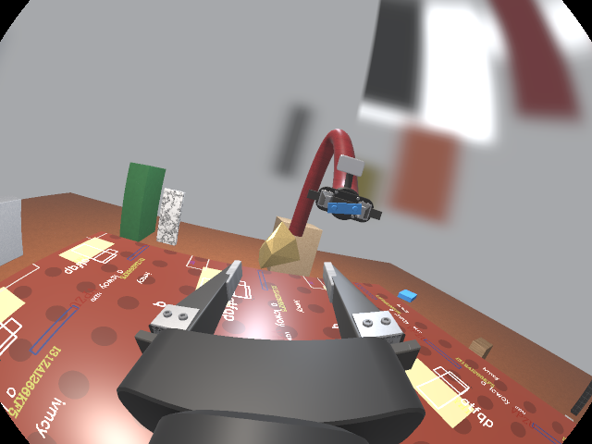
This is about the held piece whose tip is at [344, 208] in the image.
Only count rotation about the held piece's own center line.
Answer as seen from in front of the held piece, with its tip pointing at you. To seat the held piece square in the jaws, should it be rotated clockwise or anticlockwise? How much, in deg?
Clockwise, 14 degrees
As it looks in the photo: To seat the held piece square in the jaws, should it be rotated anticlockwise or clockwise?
Clockwise
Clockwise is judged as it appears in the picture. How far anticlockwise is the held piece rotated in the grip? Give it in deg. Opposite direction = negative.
14
